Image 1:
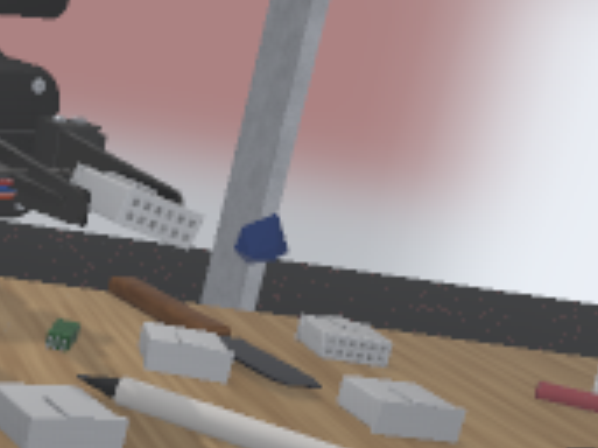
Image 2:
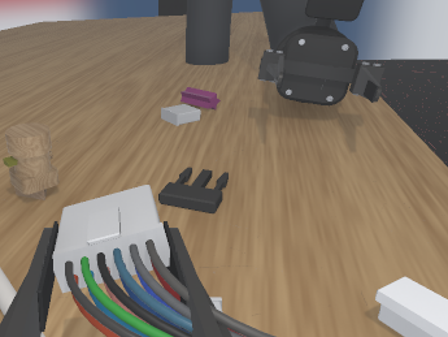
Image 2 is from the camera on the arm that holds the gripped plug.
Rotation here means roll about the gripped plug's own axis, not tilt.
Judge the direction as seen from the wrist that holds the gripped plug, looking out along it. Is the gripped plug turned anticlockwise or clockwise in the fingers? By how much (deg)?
17 degrees anticlockwise
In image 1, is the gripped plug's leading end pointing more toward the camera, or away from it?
toward
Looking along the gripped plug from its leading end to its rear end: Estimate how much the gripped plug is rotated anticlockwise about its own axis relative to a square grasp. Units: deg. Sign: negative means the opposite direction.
-17
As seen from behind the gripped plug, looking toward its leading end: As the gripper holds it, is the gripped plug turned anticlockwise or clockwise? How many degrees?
17 degrees anticlockwise
